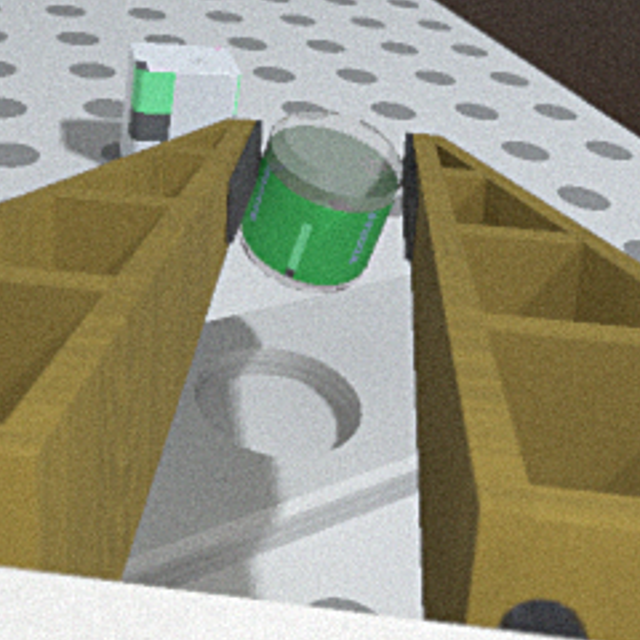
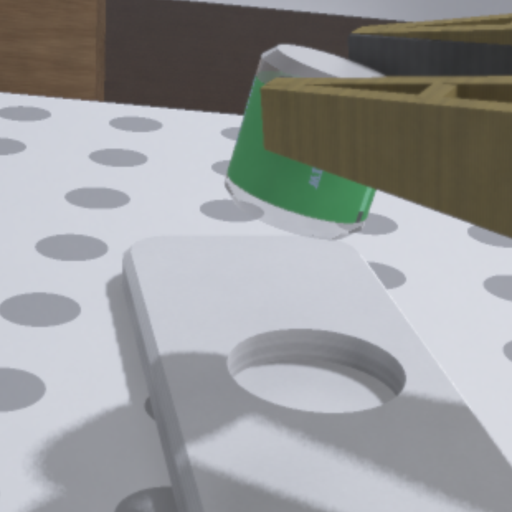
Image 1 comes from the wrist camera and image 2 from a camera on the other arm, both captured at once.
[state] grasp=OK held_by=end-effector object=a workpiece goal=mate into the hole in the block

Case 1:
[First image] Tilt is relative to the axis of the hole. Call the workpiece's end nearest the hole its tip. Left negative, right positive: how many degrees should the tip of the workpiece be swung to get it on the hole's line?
8°
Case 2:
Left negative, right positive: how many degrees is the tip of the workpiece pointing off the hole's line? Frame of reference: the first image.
-8°
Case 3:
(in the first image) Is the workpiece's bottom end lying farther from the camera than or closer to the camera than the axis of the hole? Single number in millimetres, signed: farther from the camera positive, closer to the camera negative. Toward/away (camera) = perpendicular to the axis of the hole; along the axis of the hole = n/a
7.5
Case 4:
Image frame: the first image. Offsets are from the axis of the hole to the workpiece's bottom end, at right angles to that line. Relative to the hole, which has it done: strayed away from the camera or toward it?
away
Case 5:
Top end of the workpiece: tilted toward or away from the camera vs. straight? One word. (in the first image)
toward
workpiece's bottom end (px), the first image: [299, 253]
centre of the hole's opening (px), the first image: [278, 398]
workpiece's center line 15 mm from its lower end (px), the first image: [323, 190]
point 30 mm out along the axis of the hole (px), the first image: [302, 259]
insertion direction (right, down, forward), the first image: [-0.14, 0.92, 0.36]
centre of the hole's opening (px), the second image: [316, 367]
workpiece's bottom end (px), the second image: [290, 214]
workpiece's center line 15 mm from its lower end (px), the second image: [318, 129]
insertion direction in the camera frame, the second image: [-0.09, 0.88, 0.46]
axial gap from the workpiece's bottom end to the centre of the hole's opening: 26.9 mm
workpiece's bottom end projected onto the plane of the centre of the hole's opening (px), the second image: [277, 357]
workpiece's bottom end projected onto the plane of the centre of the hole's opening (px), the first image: [279, 374]
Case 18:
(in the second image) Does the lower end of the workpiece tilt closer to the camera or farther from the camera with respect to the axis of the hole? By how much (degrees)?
4 degrees closer
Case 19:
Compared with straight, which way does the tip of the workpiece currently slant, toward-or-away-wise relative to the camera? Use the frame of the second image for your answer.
Toward the camera
